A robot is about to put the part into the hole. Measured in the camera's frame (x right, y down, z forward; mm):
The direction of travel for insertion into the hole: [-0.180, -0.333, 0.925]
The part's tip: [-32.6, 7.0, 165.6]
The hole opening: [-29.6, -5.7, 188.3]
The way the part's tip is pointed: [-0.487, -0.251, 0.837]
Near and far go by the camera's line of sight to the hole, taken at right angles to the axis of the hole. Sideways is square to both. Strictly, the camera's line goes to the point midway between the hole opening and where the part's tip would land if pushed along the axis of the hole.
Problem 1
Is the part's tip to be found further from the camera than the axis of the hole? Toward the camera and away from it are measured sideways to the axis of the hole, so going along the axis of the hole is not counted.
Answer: yes
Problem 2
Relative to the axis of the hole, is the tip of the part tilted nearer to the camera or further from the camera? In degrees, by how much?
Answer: 3 degrees further
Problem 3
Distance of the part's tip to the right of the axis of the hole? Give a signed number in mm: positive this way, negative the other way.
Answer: -7.5
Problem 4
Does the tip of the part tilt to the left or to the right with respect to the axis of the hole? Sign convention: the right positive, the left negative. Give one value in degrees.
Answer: -19
